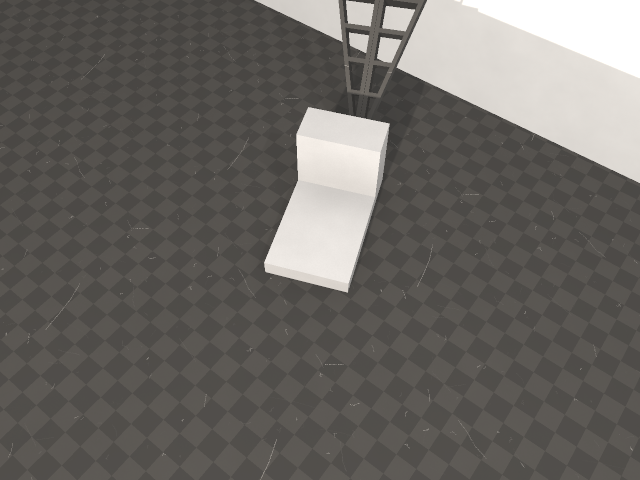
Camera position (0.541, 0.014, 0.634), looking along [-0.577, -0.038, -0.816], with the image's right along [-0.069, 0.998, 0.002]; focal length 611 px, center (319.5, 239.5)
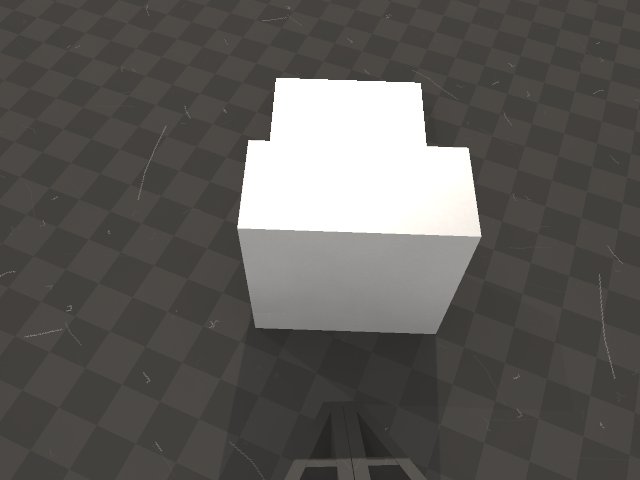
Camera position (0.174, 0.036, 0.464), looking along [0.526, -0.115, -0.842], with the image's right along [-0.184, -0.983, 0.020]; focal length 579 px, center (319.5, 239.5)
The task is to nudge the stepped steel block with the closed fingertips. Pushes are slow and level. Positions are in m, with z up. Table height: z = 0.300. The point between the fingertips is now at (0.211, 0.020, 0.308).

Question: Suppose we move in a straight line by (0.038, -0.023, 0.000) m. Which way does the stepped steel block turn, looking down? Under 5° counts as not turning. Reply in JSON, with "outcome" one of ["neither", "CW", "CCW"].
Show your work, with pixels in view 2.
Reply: The push goes from (342, 432) to (390, 291).
In view 2, it goes mostly up.
The center of mass is at (349, 212). Projected to the push's height, it's at (347, 233).
The push's line passes right of the center of mass.
Pushing up, right of the center of mass, turns it counterclockwise.
Answer: {"outcome": "CCW"}

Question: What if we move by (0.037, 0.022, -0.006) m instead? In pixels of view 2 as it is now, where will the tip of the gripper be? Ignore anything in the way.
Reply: (245, 327)
